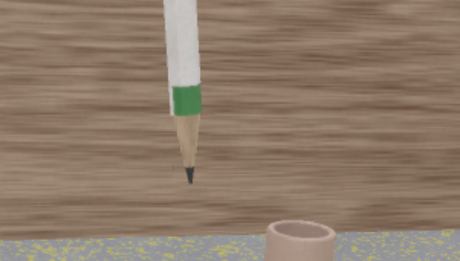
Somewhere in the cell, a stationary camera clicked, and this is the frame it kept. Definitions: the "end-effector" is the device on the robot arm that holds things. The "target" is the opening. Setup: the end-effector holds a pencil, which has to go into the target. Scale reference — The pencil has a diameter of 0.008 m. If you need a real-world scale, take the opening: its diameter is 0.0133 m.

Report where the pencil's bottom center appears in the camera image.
[190, 183]
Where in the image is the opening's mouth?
[301, 229]
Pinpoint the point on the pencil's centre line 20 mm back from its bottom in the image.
[185, 103]
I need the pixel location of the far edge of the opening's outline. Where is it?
[301, 222]
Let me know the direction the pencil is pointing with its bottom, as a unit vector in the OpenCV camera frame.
[0.05, 0.98, 0.17]
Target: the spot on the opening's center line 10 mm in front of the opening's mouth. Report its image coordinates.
[305, 189]
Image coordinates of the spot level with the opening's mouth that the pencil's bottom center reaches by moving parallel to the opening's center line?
[188, 208]
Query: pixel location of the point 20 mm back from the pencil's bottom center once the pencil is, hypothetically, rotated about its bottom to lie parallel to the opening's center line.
[196, 104]
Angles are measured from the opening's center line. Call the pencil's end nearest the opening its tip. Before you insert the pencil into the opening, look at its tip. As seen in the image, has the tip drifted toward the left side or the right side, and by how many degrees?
The right side, 8 degrees
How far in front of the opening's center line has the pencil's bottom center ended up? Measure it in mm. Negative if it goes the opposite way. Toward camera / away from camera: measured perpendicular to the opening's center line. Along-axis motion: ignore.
-10.1
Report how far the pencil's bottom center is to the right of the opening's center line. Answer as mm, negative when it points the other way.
-27.8
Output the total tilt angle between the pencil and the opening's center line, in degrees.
8 degrees
